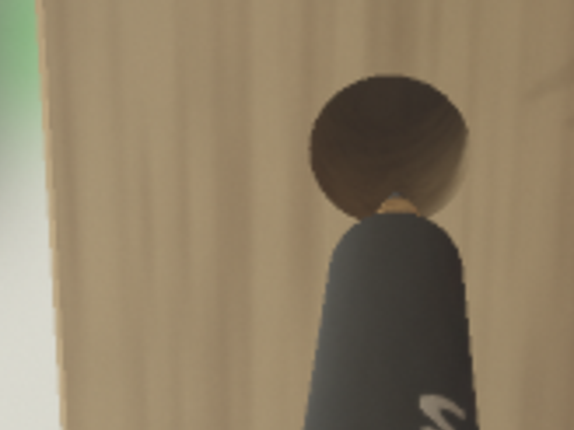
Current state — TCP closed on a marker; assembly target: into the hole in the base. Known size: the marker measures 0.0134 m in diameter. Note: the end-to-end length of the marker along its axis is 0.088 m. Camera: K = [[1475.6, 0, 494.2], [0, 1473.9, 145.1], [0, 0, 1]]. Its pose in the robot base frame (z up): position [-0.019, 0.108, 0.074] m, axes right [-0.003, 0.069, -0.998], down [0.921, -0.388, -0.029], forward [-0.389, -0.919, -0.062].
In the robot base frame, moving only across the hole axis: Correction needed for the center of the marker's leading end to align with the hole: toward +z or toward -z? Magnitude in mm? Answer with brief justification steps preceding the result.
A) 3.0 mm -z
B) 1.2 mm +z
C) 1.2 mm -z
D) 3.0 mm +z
Move to the right ≈ -1.2 mm, along [0.01, -0.01, -1.00]
Move away from the viewer ≈ -1.5 mm, along [0.73, -0.68, 0.01]
z: -1.2 × -1.0 + -1.5 × 0.01 = 1.2 mm
Answer: B
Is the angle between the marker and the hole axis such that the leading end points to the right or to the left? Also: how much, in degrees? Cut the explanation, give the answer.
0 deg
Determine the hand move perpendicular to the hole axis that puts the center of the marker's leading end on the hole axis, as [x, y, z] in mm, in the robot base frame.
[-1.1, 1.0, 1.2]
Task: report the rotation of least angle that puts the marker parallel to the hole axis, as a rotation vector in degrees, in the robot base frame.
[0, 0, -5]
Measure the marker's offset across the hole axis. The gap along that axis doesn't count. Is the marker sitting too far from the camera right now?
Yes
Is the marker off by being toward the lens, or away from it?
Away from the lens, 1.5 mm.
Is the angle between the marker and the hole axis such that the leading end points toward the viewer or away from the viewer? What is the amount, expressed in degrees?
5 deg away
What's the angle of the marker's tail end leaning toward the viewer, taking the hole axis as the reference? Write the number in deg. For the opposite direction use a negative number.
+5
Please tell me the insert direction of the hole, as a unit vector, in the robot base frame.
[-0.68, -0.73, 0.00]
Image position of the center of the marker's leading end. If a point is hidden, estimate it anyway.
[398, 197]
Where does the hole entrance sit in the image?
[390, 152]
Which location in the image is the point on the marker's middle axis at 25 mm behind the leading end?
[396, 270]
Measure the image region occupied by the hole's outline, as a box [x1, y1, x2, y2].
[309, 75, 470, 225]
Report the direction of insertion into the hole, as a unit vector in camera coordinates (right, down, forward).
[-0.05, -0.35, 0.94]
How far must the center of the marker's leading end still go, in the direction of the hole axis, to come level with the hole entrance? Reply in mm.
10.9 mm
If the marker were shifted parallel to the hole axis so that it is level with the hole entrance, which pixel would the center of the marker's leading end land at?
[399, 163]
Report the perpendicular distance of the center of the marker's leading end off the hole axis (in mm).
1.9
